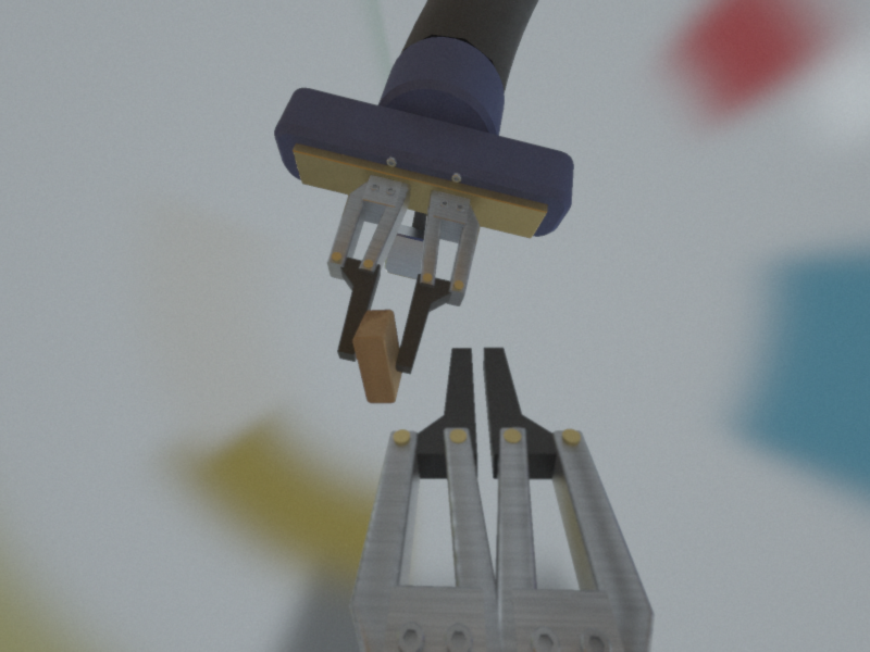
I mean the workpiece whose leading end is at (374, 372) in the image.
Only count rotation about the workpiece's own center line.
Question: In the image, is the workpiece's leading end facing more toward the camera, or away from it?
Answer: toward
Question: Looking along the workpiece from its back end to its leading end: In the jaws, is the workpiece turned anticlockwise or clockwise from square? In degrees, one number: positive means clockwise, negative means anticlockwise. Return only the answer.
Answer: 17
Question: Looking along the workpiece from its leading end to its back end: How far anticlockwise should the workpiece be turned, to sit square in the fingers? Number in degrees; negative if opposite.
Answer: -17
